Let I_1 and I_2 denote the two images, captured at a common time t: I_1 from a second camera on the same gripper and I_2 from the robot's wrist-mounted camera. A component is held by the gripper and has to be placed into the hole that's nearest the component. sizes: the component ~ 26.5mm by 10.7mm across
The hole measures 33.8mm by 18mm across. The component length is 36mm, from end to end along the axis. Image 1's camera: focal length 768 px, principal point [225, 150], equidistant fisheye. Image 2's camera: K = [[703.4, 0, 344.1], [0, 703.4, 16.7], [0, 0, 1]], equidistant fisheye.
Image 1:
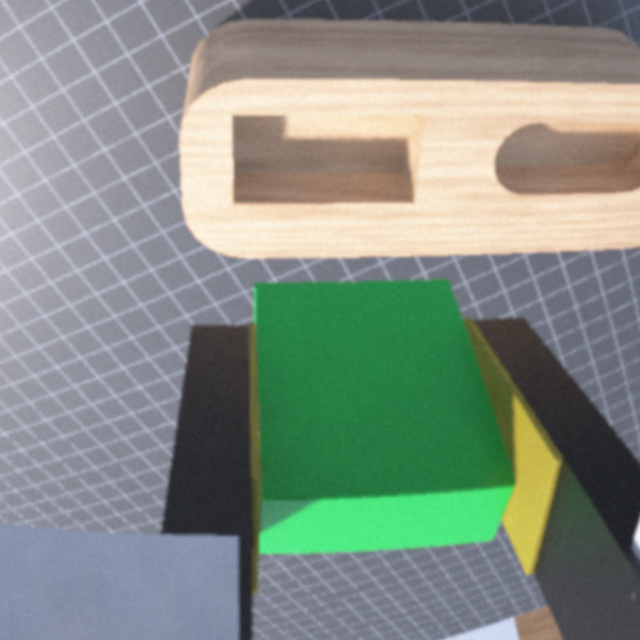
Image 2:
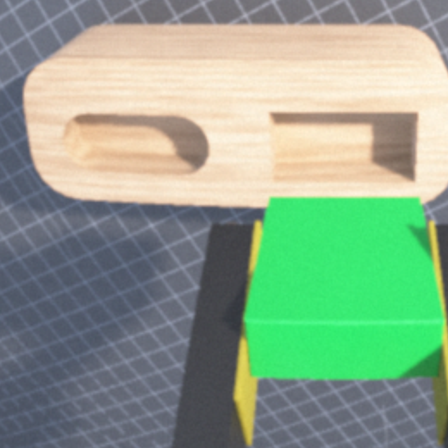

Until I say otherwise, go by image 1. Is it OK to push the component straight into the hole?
Yes. It's lined up and straight, so push it straight in.
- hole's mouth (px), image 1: [327, 160]
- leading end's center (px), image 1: [349, 310]
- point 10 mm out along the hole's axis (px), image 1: [333, 190]
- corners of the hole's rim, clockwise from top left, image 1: [231, 114], [425, 115], [414, 202], [232, 204]
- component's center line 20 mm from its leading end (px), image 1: [368, 417]
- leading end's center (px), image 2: [344, 221]
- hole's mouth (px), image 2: [343, 148]
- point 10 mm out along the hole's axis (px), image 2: [343, 167]
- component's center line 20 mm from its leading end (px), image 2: [344, 287]
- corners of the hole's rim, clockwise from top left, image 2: [268, 111], [418, 111], [415, 182], [271, 182]
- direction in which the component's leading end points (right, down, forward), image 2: [0.00, -0.24, 0.97]
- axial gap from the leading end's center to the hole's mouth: 37.6 mm
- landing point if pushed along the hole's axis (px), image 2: [344, 138]
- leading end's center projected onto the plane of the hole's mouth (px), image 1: [325, 173]
